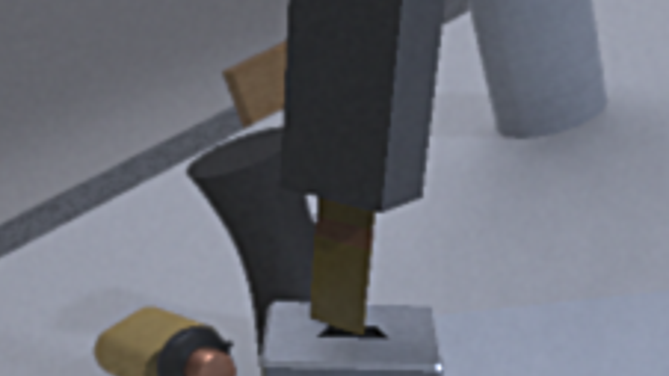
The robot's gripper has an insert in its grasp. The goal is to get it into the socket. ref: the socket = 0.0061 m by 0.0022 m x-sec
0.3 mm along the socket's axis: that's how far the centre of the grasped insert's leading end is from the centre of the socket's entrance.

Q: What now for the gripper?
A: Tilt the insert's tail end 3° to the left and 6° toward the viewer, pivoting on its tip. Twist it 32° anticlockwise, as seen from its tail end. Move the insert 1.0 mm to the right and 0.8 mm toward the viewer. Then slide it straight in.
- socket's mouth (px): [352, 331]
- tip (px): [341, 324]
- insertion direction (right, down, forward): [-0.05, 0.84, 0.54]
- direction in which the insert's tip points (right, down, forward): [-0.10, 0.89, 0.45]
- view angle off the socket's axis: 61°
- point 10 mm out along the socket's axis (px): [355, 219]
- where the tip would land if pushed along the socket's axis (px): [341, 326]
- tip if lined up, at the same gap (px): [352, 329]
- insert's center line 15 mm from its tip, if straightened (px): [344, 150]
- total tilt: 6°
